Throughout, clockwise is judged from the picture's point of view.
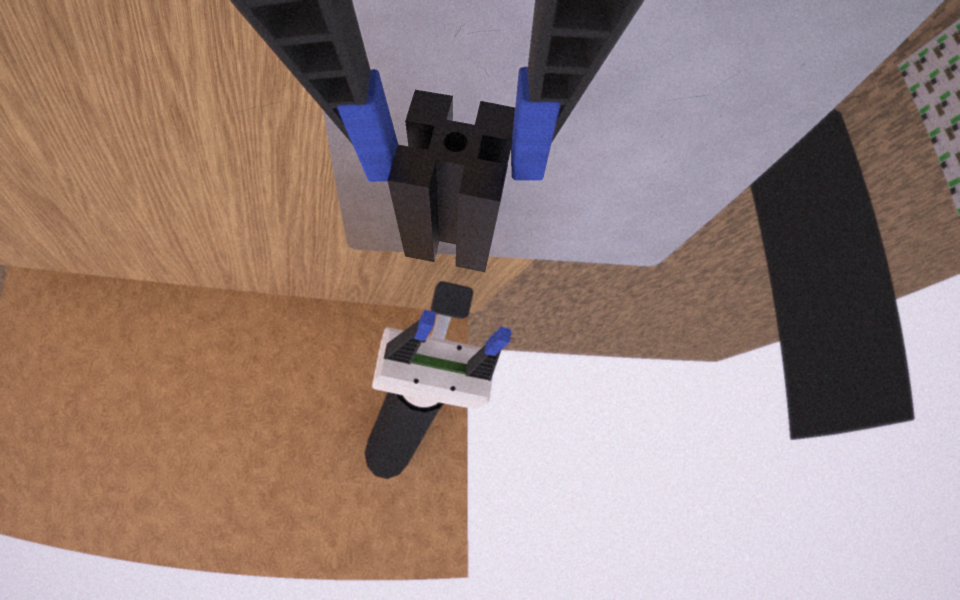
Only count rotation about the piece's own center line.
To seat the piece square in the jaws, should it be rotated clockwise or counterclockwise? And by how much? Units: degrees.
Counterclockwise, 10.9 deg

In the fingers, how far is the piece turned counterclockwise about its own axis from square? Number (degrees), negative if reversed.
-10.9
